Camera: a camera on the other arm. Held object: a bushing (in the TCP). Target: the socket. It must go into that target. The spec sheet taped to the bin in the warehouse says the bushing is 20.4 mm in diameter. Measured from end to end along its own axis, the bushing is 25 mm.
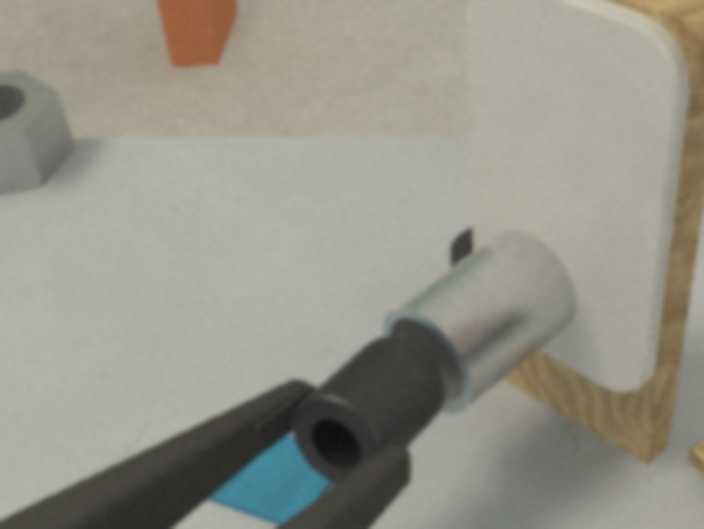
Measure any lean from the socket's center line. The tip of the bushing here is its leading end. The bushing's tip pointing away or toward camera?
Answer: away
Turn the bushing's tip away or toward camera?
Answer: toward
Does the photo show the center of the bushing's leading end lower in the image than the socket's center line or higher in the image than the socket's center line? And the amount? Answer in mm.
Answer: 0.0 mm
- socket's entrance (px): (426, 362)
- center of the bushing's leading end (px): (400, 381)
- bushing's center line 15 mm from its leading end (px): (362, 418)
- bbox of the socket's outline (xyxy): [389, 317, 463, 405]
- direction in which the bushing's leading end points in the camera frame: [0.47, -0.51, 0.72]
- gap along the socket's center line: 7.6 mm
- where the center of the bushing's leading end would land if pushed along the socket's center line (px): (426, 362)
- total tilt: 19.6°
